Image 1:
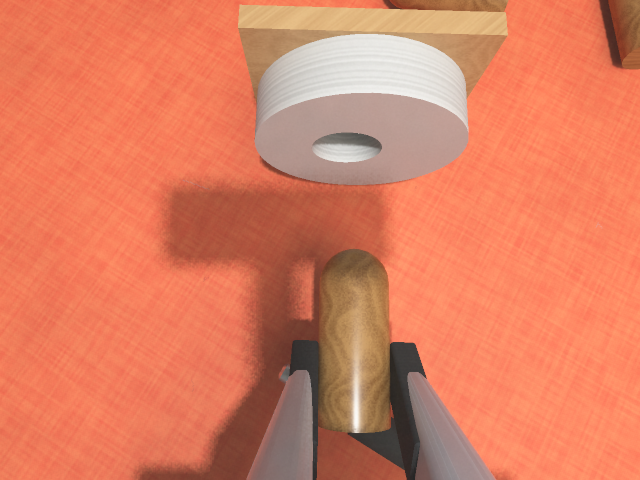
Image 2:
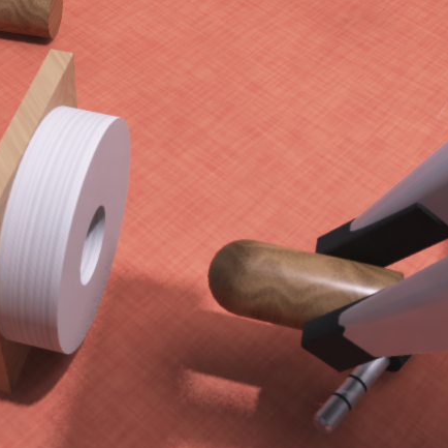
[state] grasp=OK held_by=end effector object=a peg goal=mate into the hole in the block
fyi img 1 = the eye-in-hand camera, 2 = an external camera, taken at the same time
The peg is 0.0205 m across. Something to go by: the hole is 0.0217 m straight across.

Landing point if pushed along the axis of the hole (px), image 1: [354, 152]
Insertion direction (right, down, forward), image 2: [-0.97, -0.20, 0.13]
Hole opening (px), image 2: [93, 245]
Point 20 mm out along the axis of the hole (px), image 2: [165, 261]
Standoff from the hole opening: 31.4 mm
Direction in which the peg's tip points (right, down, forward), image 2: [-0.97, -0.20, 0.13]
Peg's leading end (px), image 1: [354, 250]
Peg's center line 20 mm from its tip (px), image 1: [353, 317]

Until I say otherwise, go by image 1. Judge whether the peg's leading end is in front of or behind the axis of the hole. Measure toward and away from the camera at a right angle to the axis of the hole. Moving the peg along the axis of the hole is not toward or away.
Behind

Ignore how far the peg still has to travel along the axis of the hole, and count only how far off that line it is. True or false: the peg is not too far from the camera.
False
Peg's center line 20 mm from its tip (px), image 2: [283, 285]
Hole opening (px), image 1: [346, 148]
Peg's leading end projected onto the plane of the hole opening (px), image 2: [96, 244]
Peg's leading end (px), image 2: [209, 269]
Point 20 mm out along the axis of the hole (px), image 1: [346, 210]

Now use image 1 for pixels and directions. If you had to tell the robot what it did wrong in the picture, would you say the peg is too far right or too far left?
I'd say it's too far right.

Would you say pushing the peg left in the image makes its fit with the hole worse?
No

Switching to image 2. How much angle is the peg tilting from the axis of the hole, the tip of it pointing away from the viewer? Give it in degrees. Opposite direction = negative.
0.0
